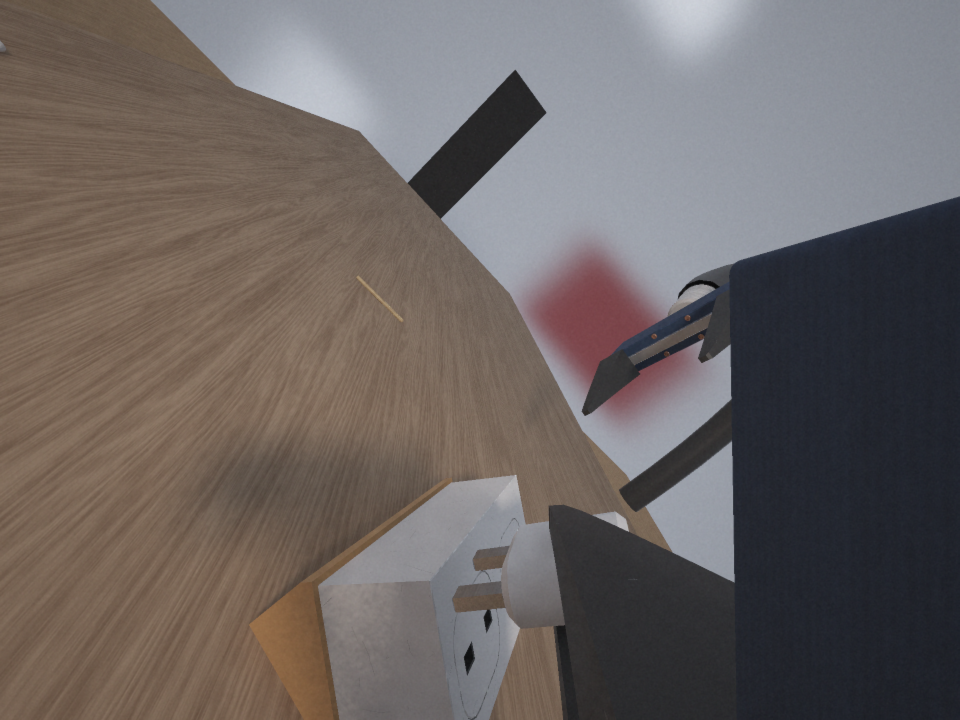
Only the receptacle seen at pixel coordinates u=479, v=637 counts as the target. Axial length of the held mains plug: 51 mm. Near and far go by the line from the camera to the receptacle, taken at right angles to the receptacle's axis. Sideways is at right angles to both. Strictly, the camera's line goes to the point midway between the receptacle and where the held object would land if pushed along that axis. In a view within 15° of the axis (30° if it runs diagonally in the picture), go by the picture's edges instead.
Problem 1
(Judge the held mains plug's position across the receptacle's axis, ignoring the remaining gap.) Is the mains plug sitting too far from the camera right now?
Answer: No
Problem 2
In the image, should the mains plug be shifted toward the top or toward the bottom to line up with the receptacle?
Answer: Toward the bottom
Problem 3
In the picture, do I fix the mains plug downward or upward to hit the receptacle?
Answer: Fix it downward in the picture.
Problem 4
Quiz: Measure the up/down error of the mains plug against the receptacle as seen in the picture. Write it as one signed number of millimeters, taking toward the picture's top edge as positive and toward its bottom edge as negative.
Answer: +16.8 mm
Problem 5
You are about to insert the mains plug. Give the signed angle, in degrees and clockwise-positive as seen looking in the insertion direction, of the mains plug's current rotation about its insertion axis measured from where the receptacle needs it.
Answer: -3°
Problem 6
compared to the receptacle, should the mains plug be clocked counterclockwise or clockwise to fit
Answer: clockwise
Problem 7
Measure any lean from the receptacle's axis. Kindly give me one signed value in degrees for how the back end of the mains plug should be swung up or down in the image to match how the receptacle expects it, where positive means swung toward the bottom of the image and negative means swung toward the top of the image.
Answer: +3°
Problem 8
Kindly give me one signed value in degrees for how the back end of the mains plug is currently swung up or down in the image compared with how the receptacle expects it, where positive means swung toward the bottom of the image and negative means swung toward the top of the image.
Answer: -3°
